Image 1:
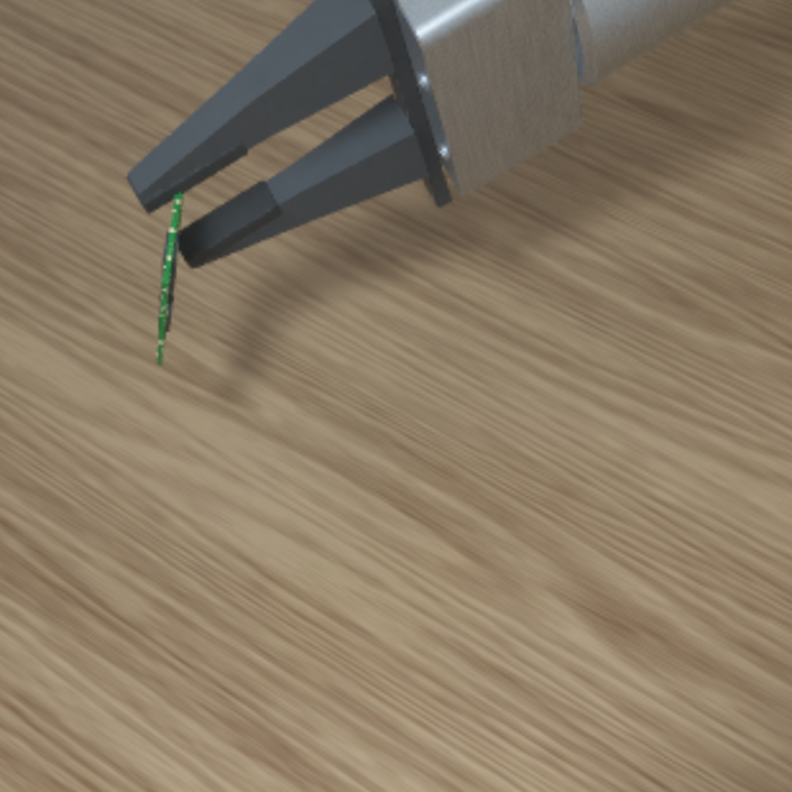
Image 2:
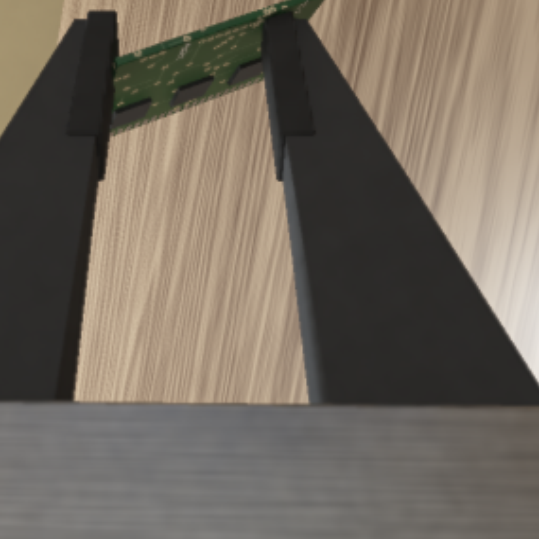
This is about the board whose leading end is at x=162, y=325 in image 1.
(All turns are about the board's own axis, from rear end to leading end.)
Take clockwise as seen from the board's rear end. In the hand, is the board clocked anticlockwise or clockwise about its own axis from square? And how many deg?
24.9 degrees anticlockwise

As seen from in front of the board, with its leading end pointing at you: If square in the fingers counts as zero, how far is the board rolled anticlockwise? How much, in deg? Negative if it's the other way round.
-24.9

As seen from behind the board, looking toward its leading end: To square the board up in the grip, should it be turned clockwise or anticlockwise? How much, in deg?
24.9 degrees clockwise
